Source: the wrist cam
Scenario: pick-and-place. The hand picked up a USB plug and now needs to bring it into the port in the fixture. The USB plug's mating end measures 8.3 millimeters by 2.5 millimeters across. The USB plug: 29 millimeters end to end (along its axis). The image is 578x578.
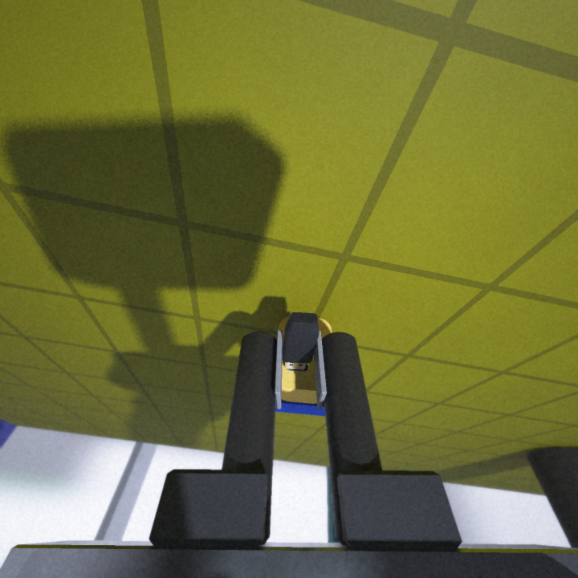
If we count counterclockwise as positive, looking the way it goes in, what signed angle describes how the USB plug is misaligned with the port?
4.4°

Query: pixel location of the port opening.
(297, 366)

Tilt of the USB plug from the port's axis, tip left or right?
Left

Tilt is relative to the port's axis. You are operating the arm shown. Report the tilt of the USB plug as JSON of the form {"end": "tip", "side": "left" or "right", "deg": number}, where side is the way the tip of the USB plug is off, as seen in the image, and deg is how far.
{"end": "tip", "side": "left", "deg": 4.2}

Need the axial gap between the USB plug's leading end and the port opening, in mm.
1

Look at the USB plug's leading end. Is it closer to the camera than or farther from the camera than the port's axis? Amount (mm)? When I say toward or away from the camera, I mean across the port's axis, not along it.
0 mm

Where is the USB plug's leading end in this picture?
(295, 366)

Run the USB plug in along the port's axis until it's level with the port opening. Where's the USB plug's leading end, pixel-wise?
(295, 367)

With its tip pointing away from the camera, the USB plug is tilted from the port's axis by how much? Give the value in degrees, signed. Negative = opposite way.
-6.9

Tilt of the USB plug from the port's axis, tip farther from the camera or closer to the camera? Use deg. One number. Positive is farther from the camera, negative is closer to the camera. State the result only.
-6.9

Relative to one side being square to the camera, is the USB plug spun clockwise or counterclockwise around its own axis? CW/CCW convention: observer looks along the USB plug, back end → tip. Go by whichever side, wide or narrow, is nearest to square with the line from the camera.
Counterclockwise

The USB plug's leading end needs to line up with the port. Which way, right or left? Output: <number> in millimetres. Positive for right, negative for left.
+1

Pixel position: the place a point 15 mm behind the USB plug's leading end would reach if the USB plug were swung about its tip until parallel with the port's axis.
(295, 348)

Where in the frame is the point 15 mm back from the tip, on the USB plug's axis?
(299, 344)

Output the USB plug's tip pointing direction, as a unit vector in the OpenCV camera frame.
[-0.09, 0.75, 0.66]
